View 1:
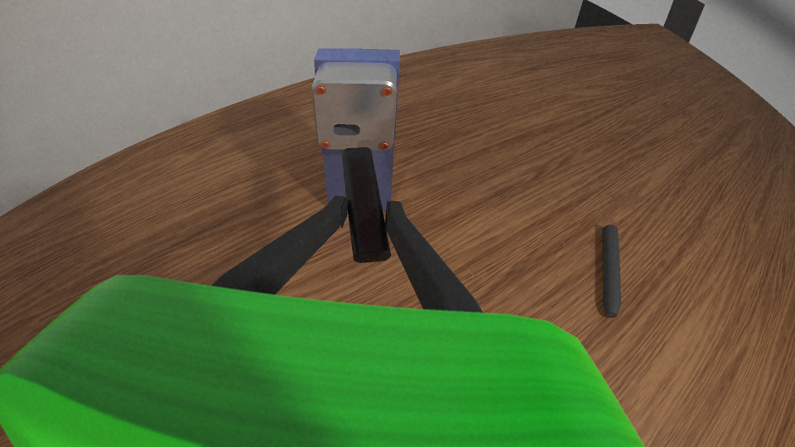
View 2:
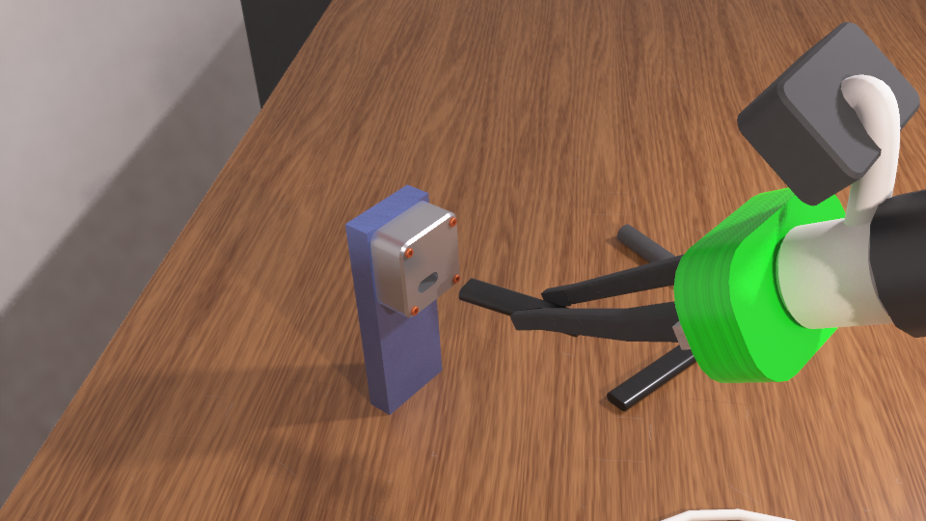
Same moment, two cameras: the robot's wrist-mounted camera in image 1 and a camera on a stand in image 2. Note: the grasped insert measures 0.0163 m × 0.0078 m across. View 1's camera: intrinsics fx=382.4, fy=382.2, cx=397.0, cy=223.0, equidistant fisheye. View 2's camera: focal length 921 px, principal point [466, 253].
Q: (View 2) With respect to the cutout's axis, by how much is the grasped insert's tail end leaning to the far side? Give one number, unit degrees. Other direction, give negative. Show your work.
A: If it were straight, the grasped insert would be seen about 59° from end-on
It's seen about 65° from end-on
Its tail end leans 65 - 59 = 6° to the far side, so its leading end points to the near side
So: 6

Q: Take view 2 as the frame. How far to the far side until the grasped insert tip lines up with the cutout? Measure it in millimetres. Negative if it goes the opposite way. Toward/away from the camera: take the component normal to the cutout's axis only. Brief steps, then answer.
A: View 2: leading end at [465, 288], cutout at [428, 282]
View 1: leading end at [356, 152], cutout at [346, 129]
Let g be the gap along the axis, d the offset away from view 2's camera, and s the offset downward in view 2
s ≈ -5.5 mm
In view 2 it looks 19.7 mm out along the axis: 0.83 g + 0.55 d = 19.7
In view 1 it looks 7.4 mm across the axis (right is positive): 0.8 d - 0.6 s = 7.4
Solving: g = 20.3 mm, d = 5.1 mm
So: -5.1

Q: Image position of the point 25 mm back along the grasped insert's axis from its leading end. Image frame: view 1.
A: [361, 185]

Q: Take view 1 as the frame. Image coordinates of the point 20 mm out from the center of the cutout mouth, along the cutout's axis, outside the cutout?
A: [343, 152]

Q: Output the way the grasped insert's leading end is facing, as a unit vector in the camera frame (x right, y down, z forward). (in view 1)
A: [-0.17, -0.78, 0.61]

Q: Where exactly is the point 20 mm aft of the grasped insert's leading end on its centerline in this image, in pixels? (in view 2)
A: [498, 299]

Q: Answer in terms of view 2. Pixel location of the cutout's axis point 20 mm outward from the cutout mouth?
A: [456, 295]

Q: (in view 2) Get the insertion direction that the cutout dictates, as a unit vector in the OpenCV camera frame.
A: [-0.78, -0.34, 0.53]

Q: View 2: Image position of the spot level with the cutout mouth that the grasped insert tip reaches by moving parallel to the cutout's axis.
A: [437, 275]

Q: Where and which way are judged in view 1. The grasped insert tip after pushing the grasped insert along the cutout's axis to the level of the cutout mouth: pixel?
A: [359, 129]
